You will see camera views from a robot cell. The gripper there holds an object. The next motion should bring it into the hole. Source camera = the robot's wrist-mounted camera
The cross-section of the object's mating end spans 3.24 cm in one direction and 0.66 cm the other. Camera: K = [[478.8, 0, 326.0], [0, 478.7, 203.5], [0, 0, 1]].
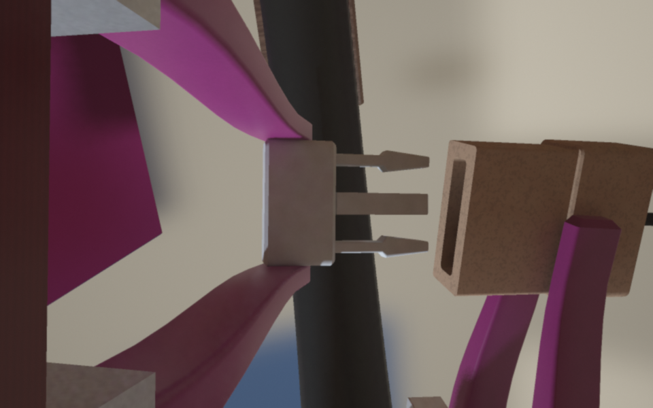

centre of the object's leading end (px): (424, 204)
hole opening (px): (452, 217)
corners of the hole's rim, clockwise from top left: (454, 156), (466, 160), (451, 277), (440, 267)
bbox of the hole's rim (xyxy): [440, 156, 466, 277]
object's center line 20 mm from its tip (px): (362, 203)
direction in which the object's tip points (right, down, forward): [0.98, 0.01, 0.21]
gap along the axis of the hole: 2.5 mm
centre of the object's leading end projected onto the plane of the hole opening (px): (432, 204)
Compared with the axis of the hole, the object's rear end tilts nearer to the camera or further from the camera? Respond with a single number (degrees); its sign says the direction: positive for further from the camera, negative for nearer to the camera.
0
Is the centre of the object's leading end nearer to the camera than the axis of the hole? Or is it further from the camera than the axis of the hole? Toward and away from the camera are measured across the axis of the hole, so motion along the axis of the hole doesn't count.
further
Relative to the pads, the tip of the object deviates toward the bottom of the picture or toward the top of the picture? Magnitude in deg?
0 degrees
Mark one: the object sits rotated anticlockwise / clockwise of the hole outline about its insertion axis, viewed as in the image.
anticlockwise
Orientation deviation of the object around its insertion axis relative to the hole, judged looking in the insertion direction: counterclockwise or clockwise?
counterclockwise
